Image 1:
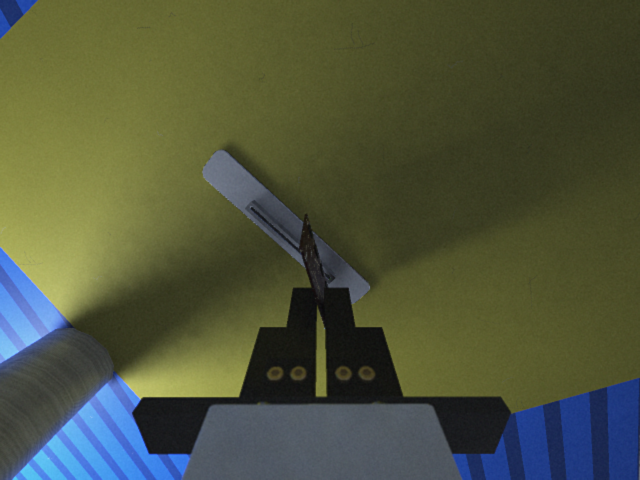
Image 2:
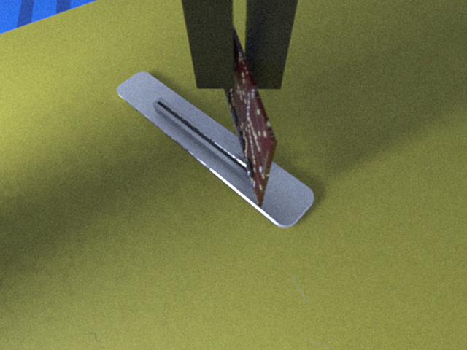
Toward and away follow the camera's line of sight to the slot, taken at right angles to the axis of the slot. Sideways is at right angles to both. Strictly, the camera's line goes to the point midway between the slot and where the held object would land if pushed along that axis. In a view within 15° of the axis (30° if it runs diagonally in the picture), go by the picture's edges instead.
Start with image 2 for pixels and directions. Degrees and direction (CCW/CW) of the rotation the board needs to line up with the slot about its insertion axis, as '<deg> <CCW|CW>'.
32.4 CCW

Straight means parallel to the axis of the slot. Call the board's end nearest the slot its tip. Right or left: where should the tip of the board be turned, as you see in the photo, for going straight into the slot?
right

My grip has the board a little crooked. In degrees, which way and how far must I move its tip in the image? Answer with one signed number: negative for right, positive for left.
-4.0°

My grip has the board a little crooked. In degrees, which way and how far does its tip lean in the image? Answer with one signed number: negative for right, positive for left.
4.0°

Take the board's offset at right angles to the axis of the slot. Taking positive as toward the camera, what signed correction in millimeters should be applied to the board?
-16 mm

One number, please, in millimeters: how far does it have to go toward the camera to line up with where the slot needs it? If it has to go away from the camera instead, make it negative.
-16 mm

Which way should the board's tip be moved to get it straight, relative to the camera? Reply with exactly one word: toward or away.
toward

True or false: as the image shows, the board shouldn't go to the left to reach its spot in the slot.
False

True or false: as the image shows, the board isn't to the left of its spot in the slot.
True

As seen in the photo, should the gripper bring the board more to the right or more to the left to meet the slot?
It should bring it more to the left.

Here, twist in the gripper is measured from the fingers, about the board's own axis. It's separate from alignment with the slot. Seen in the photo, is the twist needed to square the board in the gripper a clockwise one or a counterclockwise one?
It's a clockwise twist.

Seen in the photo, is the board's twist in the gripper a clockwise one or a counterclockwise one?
It's a counterclockwise twist.

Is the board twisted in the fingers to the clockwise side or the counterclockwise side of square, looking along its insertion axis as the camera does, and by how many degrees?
the counterclockwise side, 14.3 degrees
